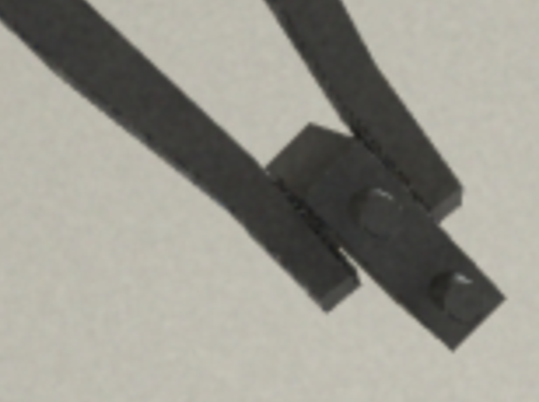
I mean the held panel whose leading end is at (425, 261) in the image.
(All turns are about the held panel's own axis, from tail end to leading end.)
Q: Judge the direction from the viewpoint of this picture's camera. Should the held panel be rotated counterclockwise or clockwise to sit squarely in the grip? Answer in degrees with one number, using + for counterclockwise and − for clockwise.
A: -7.0
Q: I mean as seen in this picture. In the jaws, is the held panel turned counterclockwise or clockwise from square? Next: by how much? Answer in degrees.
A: counterclockwise, 7.0 degrees
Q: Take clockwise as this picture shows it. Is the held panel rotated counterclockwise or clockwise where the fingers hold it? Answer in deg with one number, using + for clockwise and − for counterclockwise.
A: -7.0
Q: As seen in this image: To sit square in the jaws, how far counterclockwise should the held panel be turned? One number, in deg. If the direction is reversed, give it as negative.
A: -7.0
